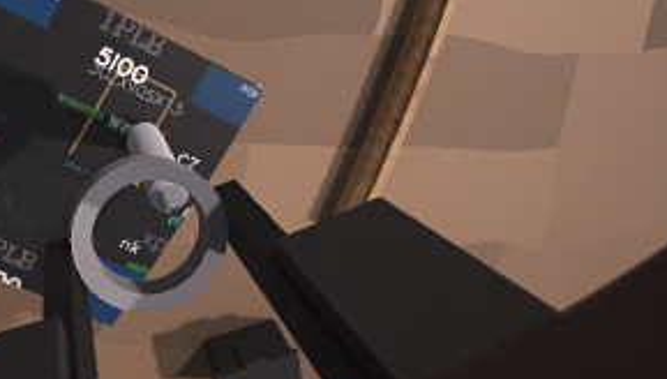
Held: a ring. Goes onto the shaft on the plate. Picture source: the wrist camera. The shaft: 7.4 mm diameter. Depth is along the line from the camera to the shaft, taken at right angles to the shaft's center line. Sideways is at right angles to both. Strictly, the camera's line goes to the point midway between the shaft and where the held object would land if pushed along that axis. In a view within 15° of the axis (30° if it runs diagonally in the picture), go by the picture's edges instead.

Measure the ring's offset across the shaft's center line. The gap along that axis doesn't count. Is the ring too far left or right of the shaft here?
left
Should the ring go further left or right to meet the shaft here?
right
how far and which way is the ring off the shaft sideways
6.4 mm left
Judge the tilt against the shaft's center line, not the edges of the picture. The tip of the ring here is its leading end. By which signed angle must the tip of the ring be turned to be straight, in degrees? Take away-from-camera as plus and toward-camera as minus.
-18°
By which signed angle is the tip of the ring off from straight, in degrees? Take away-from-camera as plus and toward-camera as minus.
+18°
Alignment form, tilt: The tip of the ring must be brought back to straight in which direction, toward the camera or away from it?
The tip must be brought back 18° toward the camera.
